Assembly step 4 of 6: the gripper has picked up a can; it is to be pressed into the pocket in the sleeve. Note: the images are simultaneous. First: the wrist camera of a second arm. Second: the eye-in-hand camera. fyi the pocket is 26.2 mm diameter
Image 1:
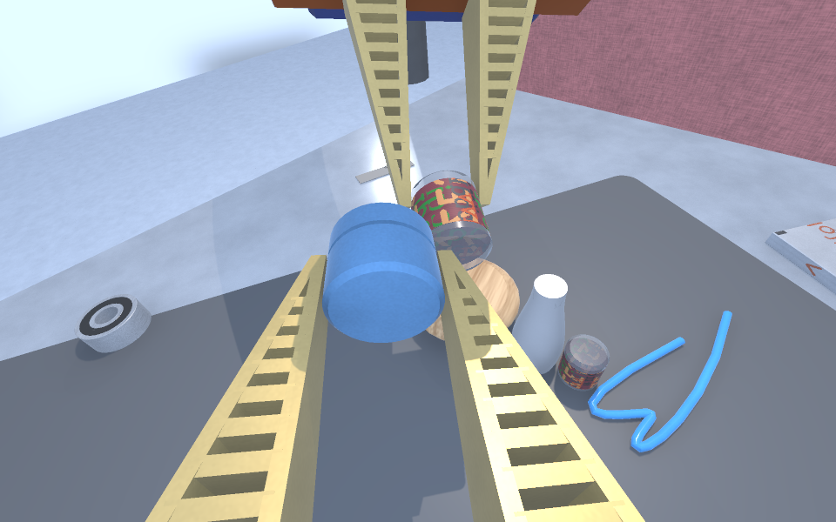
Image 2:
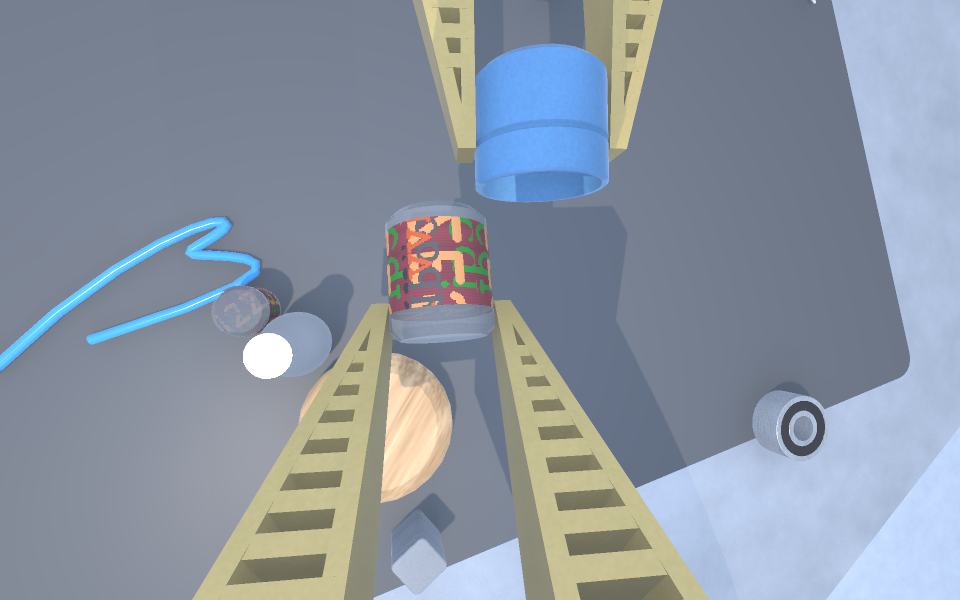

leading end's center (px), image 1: (456, 256)
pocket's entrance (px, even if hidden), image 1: (382, 244)
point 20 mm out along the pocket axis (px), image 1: (380, 204)
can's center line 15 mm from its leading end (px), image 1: (448, 221)
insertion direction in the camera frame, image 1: [0.10, 0.68, -0.73]
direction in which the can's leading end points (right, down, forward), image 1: [0.13, 0.81, -0.57]
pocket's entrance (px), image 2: (540, 188)
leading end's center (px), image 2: (435, 217)
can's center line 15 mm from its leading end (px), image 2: (439, 278)
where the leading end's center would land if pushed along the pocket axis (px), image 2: (435, 199)
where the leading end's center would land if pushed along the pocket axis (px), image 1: (459, 266)
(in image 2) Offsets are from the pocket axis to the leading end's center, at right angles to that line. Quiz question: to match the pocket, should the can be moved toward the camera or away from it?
Toward it
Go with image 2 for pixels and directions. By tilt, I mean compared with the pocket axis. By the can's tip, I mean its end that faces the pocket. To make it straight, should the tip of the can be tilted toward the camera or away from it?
The tip should be tilted 11.2° toward the camera.
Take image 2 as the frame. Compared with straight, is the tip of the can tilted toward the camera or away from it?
The tip is tilted 11.2° away from the camera.
